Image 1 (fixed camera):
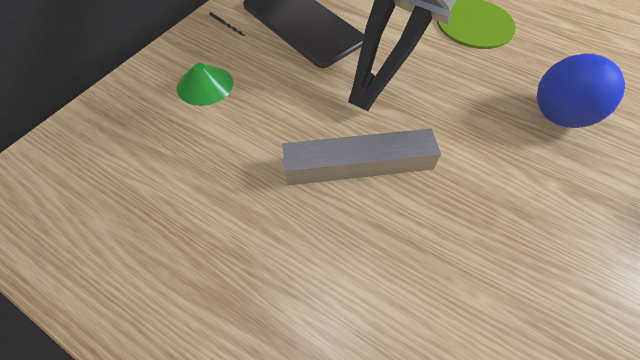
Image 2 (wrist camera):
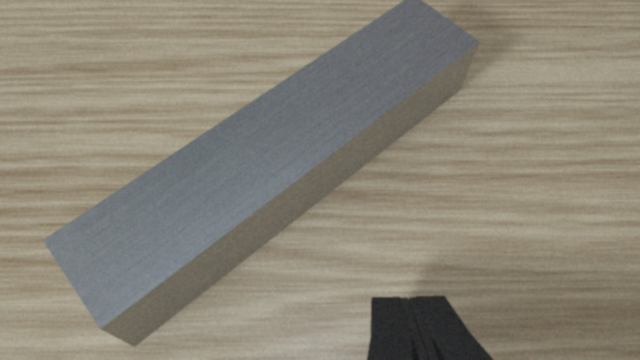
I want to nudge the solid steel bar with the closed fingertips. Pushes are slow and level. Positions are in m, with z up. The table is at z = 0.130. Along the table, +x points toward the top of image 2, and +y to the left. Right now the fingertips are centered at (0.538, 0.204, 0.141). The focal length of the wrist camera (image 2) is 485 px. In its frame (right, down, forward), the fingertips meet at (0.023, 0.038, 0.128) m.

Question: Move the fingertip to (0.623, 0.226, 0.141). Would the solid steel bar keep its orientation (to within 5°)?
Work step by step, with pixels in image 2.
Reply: The push goes from (406, 324) to (320, 73).
In image 2, it goes mostly up.
The center of mass is at (289, 151).
The push's line passes right of the center of mass.
Pushing up, right of the center of mass, turns it counterclockwise.
Answer: No
